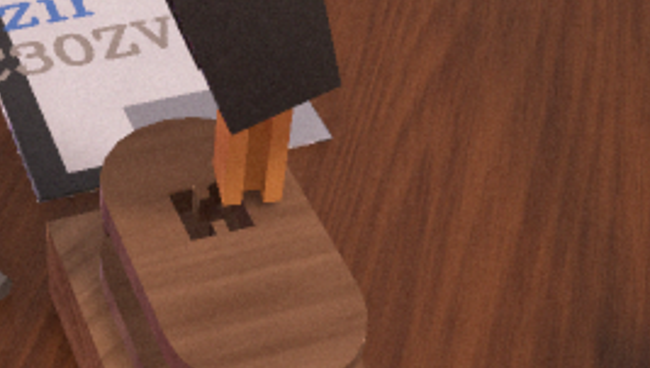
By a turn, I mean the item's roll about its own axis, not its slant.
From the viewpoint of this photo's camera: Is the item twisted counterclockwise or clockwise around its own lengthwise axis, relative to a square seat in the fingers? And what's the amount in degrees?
9° clockwise
